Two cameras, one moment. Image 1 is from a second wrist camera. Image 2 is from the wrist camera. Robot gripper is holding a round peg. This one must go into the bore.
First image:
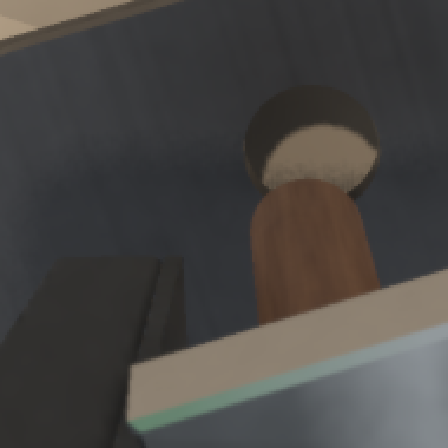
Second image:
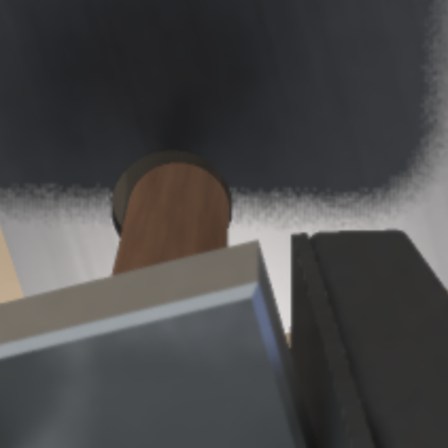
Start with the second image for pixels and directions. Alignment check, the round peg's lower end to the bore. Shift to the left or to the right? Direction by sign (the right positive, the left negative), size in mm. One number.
-1

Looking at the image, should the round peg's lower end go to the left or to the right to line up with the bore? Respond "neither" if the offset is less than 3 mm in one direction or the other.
neither

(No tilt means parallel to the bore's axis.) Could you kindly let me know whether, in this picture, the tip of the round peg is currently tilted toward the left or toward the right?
The tip is tilted toward the right.

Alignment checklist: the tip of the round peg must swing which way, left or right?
left

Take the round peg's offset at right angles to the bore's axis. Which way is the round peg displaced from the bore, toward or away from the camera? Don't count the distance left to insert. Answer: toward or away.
toward

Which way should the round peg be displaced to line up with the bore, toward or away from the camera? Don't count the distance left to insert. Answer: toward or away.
away

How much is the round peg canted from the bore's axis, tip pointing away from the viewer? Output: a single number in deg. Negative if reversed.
0
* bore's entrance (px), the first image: [311, 150]
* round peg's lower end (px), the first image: [306, 231]
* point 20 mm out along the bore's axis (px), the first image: [314, 246]
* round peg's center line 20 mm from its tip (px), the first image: [328, 349]
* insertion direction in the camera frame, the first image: [-0.03, -0.30, 0.95]
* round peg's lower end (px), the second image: [178, 211]
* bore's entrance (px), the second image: [171, 208]
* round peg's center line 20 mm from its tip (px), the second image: [163, 315]
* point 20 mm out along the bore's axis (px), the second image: [173, 304]
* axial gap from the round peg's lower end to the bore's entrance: 9 mm
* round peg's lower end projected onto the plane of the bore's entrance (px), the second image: [177, 174]
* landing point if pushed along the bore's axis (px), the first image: [305, 189]
